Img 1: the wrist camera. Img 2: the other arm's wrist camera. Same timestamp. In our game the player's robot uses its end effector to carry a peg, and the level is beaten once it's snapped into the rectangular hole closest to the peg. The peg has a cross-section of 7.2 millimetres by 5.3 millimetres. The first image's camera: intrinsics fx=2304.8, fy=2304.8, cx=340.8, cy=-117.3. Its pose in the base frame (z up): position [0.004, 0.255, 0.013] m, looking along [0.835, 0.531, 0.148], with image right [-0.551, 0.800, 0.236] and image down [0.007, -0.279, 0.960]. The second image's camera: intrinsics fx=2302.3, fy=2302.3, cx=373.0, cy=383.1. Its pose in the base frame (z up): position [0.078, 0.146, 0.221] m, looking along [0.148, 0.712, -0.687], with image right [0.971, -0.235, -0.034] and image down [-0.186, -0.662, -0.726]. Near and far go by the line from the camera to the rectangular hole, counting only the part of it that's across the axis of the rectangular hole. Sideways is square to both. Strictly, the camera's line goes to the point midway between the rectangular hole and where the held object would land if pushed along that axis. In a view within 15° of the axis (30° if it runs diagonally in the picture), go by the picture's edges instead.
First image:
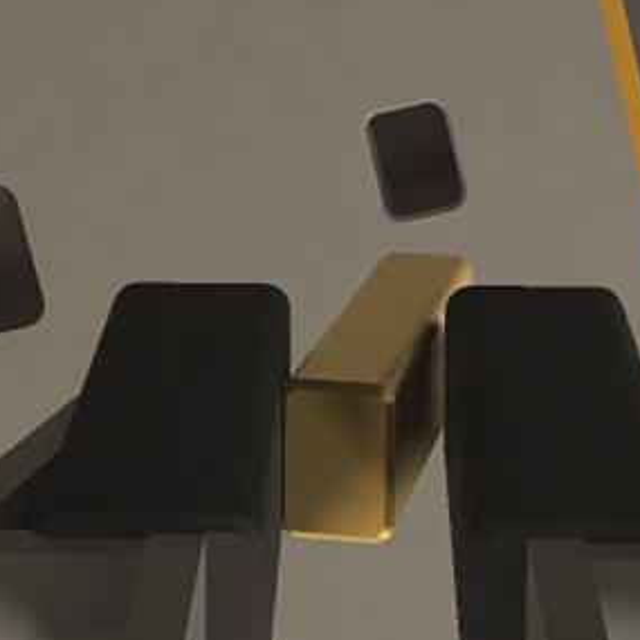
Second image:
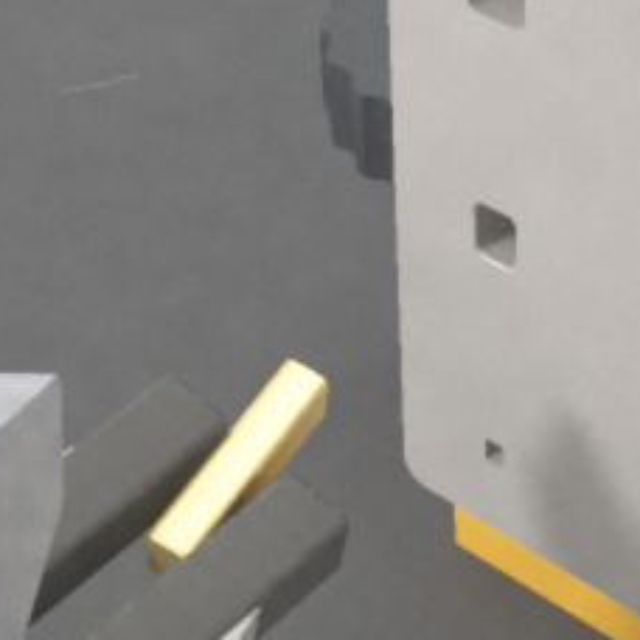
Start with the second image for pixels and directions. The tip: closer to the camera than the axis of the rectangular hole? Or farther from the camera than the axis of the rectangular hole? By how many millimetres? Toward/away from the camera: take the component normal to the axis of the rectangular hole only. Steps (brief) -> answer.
The second image: tip at (307, 386), rectangular hole at (494, 237)
The first image: tip at (425, 317), rectangular hole at (414, 161)
Let g be the gap along the axis, d the offset away from the second image's camera, and s the offset downward in the second image
s ≈ 0.1 mm
In the second image it looks 24.9 mm out along the axis: 0.8 g + 0.6 d = 24.9
In the first image it looks 8.5 mm out along the axis: 0.27 g - 0.85 d - 0.46 s = 8.5
Solving: g = 31.2 mm, d = -0.1 mm
Answer: closer, 0.1 mm
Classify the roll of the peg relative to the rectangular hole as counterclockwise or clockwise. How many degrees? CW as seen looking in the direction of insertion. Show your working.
Across its tip, its midline runs from (286, 374) to (328, 398)
Matched to the rectangular hole, that would run from (286, 377) to (328, 394)
So it's rolled about 14° clockwise
Answer: clockwise, 14 deg
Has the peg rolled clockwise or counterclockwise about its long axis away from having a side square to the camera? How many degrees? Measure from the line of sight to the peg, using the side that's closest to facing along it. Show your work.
Across its tip, its midline runs from (286, 374) to (328, 398)
Square to the camera, that would run from (287, 370) to (327, 401)
So it's rolled about 16° counterclockwise
Answer: counterclockwise, 16 deg
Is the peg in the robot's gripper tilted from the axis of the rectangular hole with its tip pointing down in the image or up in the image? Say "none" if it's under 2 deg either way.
up
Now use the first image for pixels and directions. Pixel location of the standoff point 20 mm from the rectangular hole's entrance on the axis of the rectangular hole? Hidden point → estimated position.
(422, 252)
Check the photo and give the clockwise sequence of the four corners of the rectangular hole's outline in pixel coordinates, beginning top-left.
(361, 118), (441, 100), (466, 203), (387, 222)
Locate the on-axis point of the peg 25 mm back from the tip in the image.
(338, 458)
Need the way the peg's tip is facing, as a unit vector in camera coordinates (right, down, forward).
[0.19, -0.07, 0.98]
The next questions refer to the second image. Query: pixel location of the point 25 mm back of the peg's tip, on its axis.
(171, 558)
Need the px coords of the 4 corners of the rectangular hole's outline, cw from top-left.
(475, 201), (514, 221), (514, 273), (475, 253)
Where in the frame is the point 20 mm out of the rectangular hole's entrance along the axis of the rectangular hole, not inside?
(376, 330)
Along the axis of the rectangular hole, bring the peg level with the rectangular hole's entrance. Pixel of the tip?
(495, 237)
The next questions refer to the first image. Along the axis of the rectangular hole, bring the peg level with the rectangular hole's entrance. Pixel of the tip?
(412, 161)
